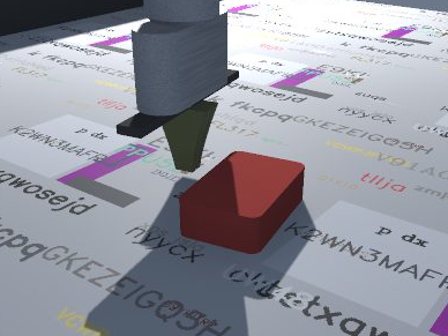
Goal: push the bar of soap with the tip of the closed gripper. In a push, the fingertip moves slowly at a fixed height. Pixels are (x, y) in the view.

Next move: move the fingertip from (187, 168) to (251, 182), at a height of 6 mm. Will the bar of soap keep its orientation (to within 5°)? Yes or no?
No

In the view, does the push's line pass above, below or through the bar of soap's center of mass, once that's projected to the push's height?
Above it

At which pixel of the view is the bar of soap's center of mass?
(244, 197)

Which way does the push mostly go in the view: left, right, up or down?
right
